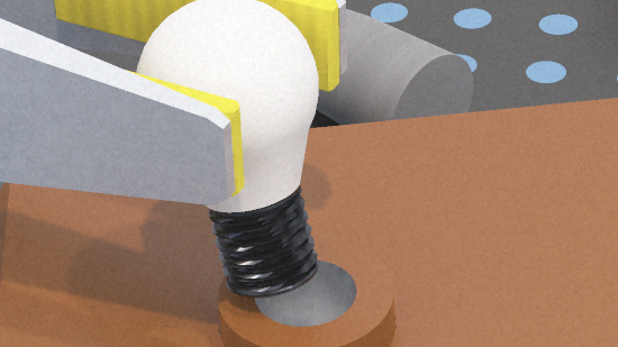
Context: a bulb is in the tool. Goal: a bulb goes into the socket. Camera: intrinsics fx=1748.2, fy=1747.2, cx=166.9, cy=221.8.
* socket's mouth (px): [305, 292]
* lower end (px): [273, 276]
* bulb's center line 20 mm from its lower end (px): [237, 130]
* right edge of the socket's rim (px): [356, 288]
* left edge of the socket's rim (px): [254, 296]
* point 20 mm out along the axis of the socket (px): [294, 163]
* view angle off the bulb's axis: 64 degrees
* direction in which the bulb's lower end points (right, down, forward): [0.24, 0.89, 0.39]
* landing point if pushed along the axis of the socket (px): [274, 291]
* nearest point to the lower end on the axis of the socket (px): [304, 277]
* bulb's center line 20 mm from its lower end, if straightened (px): [260, 146]
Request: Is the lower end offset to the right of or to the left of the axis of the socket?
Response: left
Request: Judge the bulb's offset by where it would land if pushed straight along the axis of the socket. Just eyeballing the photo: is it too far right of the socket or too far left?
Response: It's too far left.
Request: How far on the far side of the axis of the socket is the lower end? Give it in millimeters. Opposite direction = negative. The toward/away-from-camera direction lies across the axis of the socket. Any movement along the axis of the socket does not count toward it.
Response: +1
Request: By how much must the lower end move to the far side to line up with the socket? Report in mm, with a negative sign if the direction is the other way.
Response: -1
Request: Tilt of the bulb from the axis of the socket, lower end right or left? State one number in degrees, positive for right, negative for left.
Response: +8
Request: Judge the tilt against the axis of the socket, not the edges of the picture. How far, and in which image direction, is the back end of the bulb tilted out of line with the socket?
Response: 8° to the left
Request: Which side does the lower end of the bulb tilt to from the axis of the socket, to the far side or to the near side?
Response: near side
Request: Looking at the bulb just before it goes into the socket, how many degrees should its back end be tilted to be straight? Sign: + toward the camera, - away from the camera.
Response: +14°
